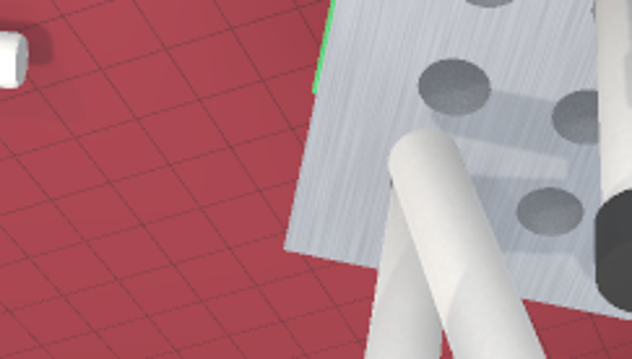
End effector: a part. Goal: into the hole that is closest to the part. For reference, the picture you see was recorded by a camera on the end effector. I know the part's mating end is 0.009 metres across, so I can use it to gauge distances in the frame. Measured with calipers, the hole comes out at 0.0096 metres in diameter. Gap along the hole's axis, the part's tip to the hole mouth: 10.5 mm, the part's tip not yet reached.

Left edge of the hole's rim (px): (418, 83)
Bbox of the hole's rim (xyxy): [418, 58, 490, 115]

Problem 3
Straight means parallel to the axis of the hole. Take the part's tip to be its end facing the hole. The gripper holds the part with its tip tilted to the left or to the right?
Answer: The tip is tilted to the left.
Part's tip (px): (421, 153)
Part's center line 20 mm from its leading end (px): (464, 267)
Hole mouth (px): (454, 87)
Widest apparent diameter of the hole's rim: 73 px
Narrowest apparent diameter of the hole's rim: 57 px
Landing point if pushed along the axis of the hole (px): (428, 100)

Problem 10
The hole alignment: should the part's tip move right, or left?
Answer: Right

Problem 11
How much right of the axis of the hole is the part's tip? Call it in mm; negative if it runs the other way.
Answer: -3.2

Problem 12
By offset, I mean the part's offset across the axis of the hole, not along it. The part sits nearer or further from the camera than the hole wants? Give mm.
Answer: Further, 2.6 mm.

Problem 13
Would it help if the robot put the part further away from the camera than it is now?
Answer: No
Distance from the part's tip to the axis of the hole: 4.1 mm
